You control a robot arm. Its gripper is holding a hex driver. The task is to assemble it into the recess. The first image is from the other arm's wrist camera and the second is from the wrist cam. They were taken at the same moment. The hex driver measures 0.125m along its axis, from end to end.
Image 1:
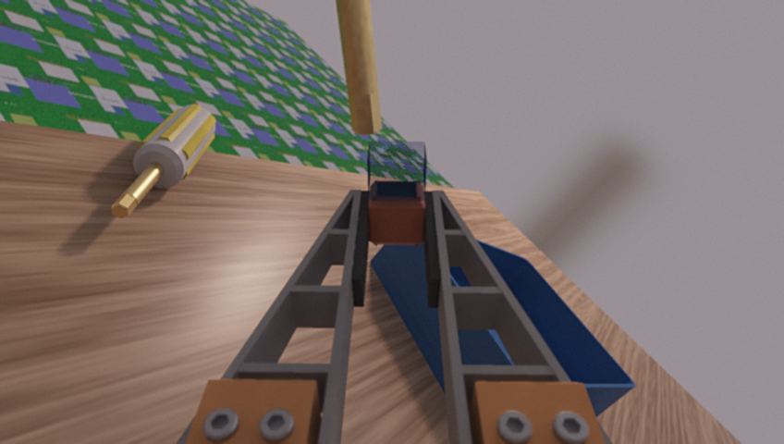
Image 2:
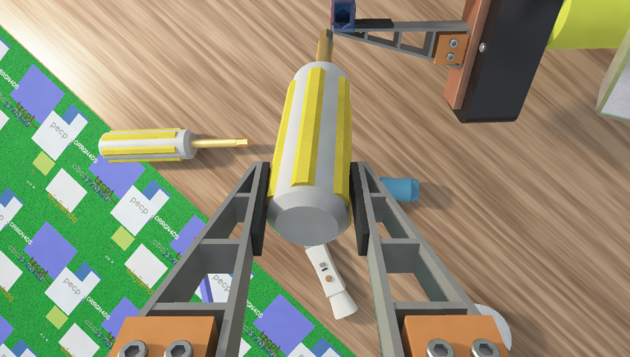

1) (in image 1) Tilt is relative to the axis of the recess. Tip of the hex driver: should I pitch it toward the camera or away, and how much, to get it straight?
Away, 2°
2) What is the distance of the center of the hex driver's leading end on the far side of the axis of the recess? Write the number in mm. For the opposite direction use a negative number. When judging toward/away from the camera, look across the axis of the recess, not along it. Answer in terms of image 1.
8.3
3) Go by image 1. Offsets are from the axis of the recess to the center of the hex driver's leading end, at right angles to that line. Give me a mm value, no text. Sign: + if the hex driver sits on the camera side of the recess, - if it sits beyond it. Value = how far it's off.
-8.3
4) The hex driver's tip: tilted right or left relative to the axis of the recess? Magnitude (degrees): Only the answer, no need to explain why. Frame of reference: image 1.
5° right
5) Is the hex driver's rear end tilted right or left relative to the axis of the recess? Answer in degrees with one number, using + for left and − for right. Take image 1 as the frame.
5
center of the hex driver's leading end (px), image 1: (367, 131)
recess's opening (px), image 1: (397, 151)
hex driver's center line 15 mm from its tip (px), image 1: (360, 69)
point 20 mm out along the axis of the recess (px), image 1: (397, 65)
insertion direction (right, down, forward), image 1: [0.00, 0.85, 0.52]
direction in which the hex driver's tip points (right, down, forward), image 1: [0.08, 0.87, 0.48]
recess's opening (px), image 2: (342, 19)
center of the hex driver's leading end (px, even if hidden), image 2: (326, 35)
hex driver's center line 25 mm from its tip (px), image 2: (324, 58)
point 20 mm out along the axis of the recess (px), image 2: (344, 33)
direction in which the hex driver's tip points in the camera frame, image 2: [0.07, -0.70, 0.71]
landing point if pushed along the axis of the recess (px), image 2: (326, 33)
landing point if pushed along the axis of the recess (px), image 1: (367, 138)
